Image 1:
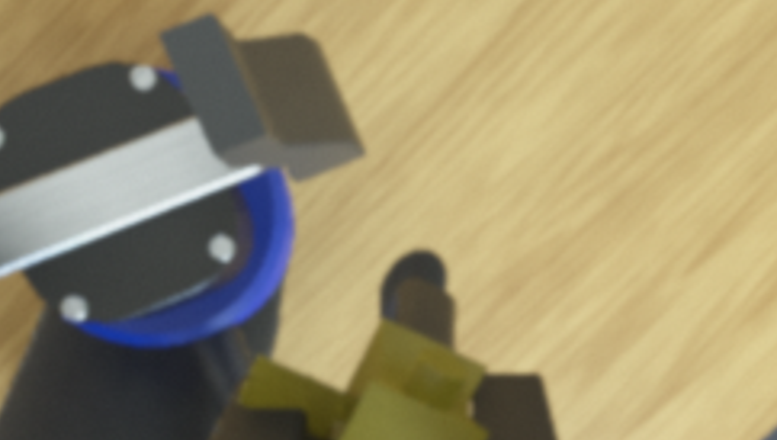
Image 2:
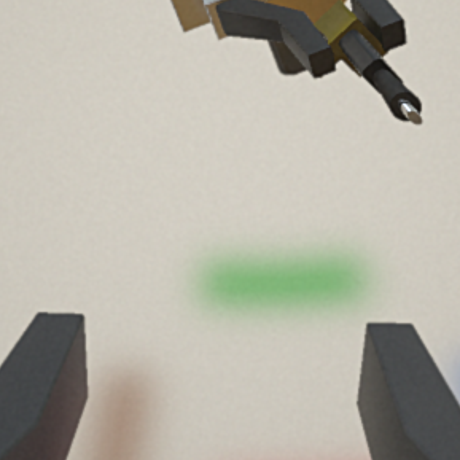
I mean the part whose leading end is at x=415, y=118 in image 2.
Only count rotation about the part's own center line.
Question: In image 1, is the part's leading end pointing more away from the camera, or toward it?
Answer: away
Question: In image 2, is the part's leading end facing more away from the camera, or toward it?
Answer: toward
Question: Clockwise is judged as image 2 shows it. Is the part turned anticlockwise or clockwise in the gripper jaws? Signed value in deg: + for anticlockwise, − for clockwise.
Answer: +27
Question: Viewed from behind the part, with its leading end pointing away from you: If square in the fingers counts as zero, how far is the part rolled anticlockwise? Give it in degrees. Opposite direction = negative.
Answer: -27
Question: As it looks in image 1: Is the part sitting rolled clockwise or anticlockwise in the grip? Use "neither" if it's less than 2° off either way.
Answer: clockwise
